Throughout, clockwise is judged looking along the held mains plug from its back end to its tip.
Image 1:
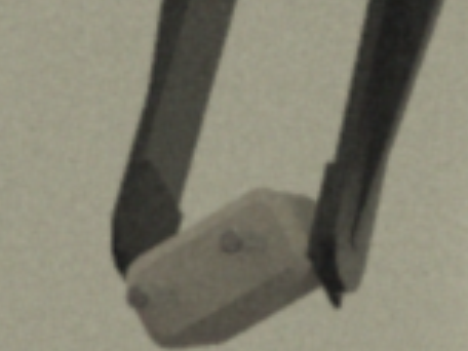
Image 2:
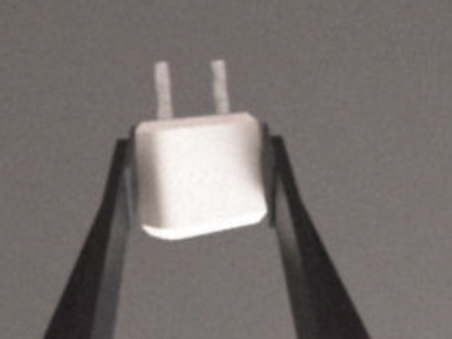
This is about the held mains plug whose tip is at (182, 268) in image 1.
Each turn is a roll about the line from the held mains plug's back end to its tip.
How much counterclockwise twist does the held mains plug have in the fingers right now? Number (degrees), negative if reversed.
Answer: -31.4

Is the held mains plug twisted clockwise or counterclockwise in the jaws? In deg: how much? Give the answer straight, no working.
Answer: clockwise, 31.4°
